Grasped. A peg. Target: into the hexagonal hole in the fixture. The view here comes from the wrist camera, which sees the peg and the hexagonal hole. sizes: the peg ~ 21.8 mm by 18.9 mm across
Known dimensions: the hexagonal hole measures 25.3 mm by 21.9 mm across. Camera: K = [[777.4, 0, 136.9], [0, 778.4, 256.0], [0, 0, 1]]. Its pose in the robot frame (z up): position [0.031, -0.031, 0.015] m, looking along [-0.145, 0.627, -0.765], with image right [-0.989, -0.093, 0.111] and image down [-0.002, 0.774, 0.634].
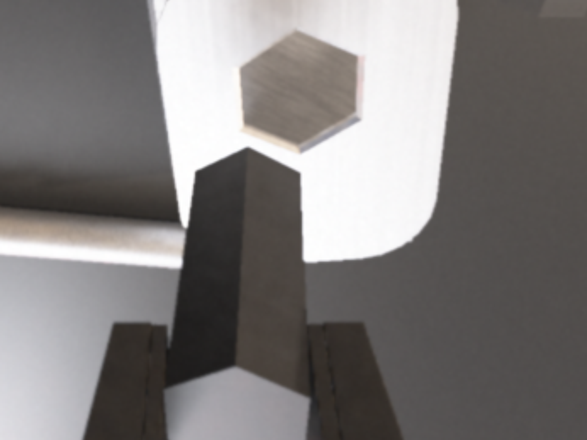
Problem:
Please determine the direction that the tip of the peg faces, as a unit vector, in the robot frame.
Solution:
[-0.24, -0.07, -0.97]
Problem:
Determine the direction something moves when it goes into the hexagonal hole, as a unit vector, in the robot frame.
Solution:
[-0.18, -0.04, -0.98]
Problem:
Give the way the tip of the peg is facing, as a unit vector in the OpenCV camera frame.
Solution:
[0.14, -0.67, 0.73]
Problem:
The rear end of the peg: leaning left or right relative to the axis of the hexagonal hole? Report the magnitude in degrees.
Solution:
4° left
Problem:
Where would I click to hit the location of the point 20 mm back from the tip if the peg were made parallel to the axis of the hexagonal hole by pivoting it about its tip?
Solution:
(251, 269)
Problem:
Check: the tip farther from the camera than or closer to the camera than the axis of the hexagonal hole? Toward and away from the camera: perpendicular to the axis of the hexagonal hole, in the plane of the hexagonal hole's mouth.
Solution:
Farther
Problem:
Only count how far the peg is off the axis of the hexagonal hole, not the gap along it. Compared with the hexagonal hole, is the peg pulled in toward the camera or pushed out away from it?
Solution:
Pushed out
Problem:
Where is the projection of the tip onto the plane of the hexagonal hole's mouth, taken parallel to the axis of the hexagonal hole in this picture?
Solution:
(243, 140)
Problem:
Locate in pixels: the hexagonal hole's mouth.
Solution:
(298, 94)
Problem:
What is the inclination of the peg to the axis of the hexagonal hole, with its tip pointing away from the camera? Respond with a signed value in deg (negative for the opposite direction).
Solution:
0
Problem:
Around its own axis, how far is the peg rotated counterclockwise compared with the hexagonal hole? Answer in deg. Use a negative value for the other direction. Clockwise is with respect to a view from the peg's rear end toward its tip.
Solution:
-4
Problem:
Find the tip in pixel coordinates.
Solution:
(246, 195)
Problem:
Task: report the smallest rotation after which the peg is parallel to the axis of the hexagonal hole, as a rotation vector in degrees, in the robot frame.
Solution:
[1, -4, 0]
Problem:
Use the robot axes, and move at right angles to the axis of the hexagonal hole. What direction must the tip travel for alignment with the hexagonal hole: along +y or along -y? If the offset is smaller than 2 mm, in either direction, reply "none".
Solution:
-y
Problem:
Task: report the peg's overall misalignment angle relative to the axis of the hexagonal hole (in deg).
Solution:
4
